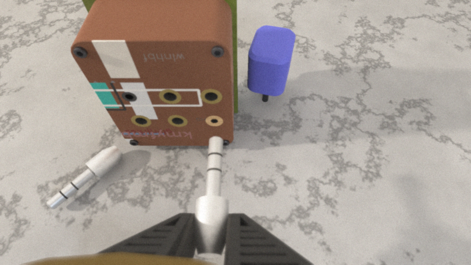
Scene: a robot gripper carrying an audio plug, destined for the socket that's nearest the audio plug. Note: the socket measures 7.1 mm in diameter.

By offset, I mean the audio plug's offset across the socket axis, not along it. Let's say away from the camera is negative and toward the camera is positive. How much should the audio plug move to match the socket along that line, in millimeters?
-3.0 mm
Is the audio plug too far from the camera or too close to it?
Too close to the camera, by 3.0 mm.
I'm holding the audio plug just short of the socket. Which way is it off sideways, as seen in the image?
Right.
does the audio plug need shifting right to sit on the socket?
no
